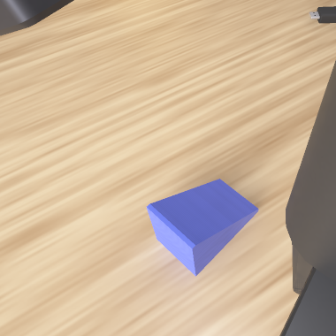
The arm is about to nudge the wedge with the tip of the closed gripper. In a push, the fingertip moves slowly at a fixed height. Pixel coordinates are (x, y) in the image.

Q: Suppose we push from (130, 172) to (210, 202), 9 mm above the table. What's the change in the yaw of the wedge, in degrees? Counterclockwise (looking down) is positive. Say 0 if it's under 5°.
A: -31
